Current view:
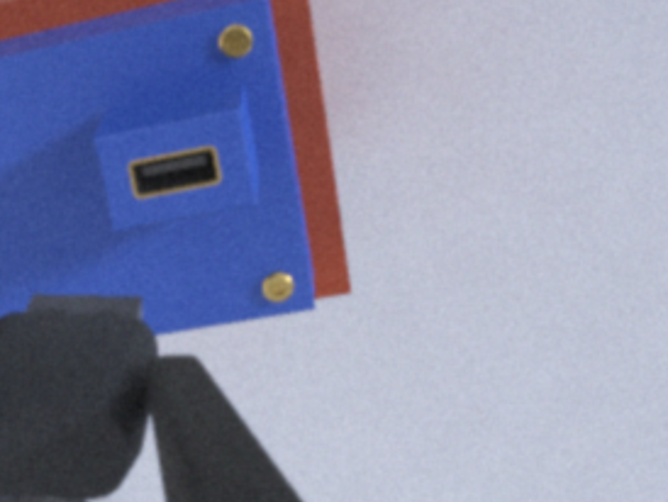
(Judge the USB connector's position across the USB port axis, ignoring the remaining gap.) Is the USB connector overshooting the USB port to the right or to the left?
left
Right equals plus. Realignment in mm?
5.2 mm
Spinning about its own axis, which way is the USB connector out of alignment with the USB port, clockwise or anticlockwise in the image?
It's out clockwise.
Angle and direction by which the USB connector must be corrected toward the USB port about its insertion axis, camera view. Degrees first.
12° counterclockwise
